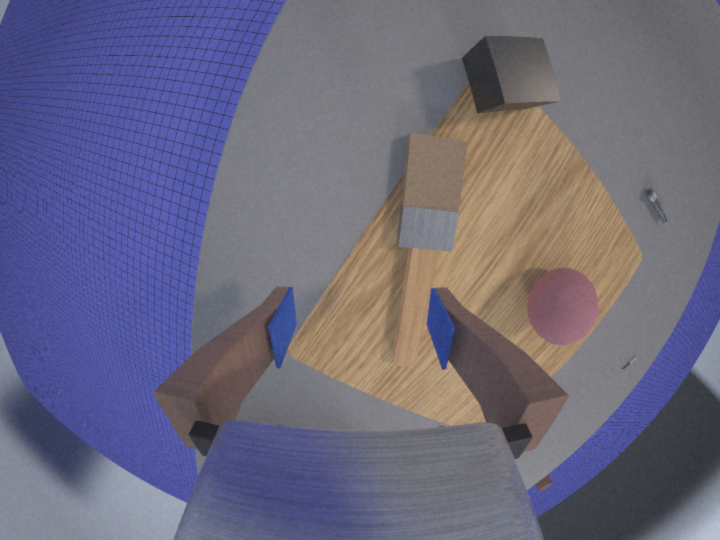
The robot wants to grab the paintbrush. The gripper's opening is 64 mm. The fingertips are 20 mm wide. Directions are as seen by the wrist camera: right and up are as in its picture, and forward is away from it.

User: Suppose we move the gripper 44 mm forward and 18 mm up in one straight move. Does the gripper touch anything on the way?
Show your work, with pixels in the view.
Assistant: Path of the gripper's tip: (361, 306) to (362, 269)
Height above the table: 66 mm to 18 mm
Nothing is in the way.
Answer: No
